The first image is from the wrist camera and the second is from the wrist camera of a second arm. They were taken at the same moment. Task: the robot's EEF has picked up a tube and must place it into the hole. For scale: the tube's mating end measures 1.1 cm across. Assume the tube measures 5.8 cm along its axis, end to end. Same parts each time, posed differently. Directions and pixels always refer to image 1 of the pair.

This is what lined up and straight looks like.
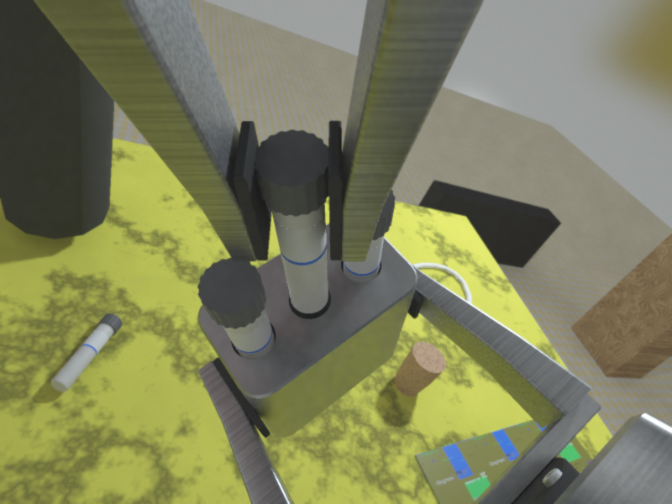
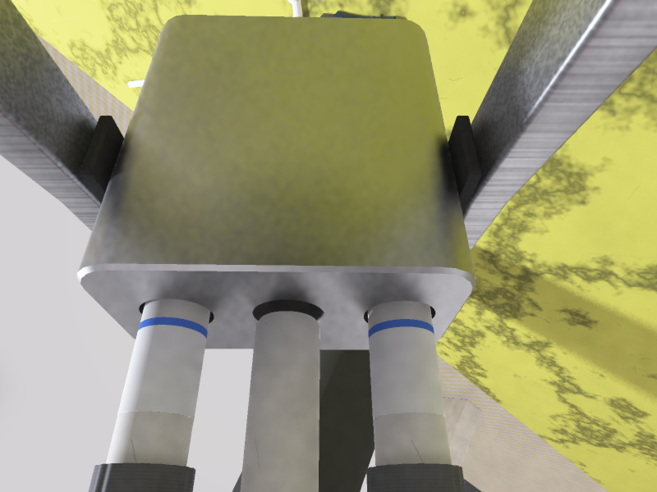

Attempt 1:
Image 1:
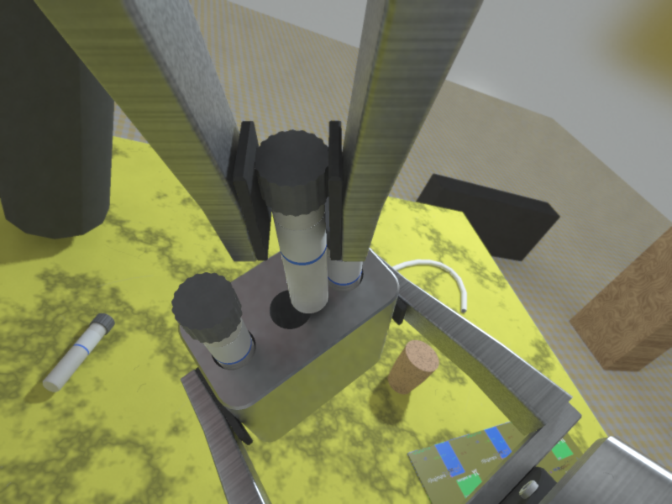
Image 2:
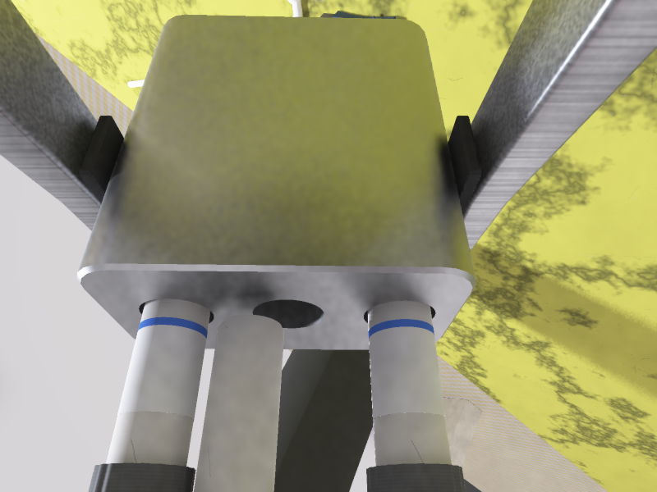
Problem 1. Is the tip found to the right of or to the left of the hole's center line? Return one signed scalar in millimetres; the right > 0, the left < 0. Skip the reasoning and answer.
5.9
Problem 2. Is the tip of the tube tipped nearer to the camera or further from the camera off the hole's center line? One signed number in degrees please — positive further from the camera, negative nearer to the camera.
-1
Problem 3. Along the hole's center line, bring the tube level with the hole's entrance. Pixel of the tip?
(310, 300)

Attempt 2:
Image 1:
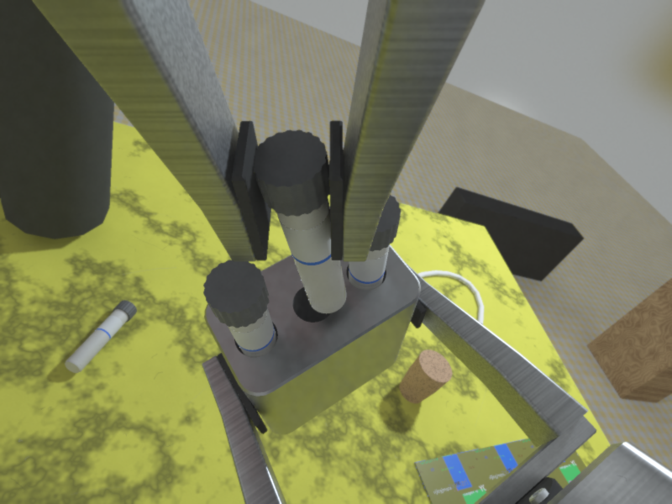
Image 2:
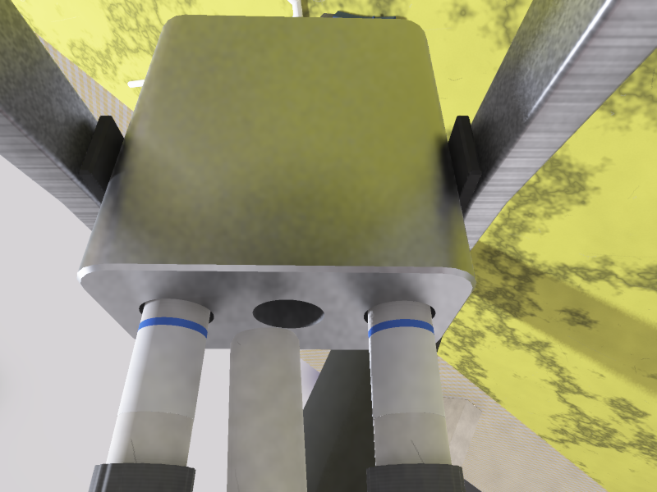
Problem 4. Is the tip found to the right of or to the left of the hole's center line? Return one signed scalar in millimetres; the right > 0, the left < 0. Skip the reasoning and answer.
4.4
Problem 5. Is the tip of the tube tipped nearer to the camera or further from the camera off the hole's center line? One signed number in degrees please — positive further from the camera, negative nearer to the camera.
-1
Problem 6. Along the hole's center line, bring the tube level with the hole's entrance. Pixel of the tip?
(328, 304)

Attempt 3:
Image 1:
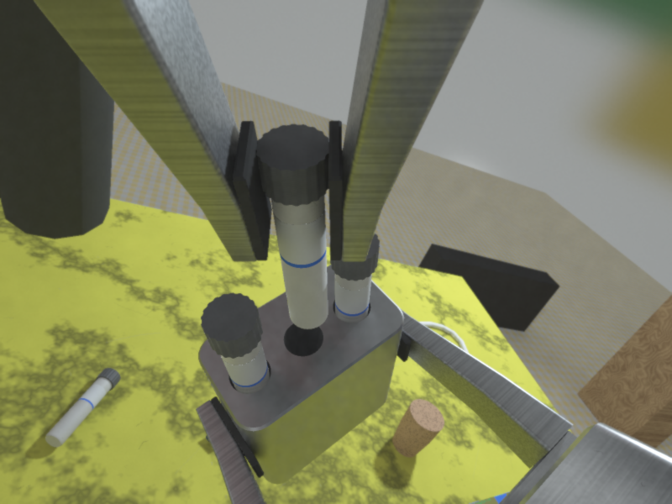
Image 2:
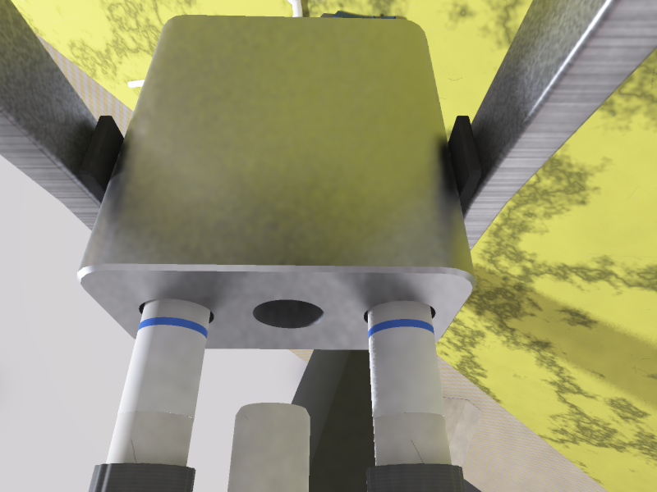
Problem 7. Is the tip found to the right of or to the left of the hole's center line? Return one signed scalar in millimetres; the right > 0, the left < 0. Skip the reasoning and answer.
2.4
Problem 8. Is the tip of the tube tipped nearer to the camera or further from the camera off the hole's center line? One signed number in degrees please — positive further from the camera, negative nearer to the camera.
0
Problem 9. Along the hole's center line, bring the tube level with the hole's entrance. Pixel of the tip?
(311, 341)

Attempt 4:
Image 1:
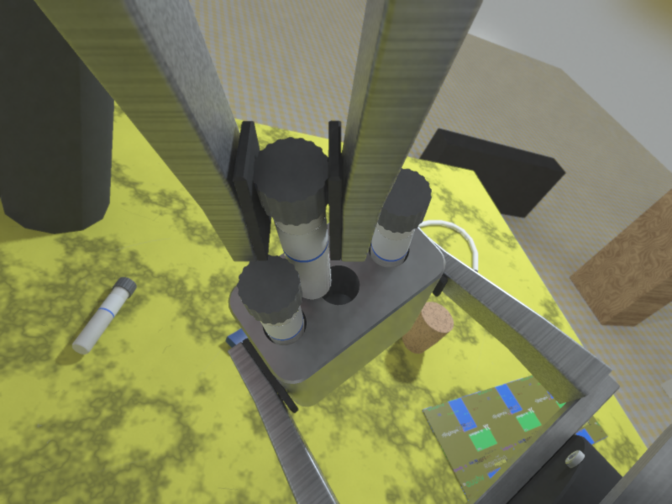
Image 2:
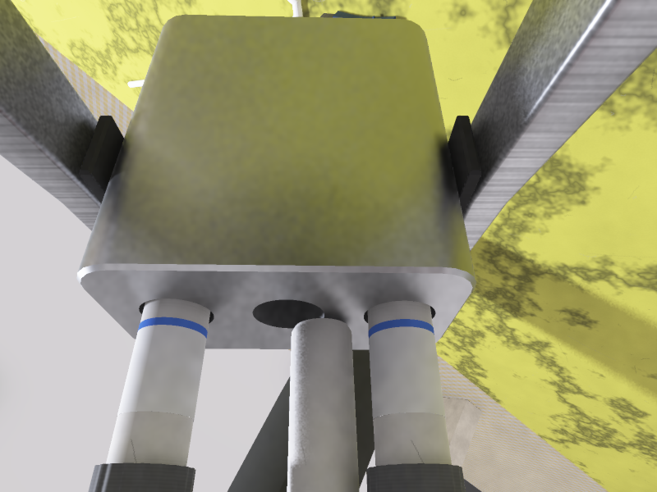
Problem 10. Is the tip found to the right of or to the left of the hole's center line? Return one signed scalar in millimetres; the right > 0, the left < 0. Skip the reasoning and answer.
-7.6
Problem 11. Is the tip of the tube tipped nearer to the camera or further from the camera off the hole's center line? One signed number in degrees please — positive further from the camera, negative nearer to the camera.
0
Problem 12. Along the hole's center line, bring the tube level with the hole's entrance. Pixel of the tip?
(312, 283)
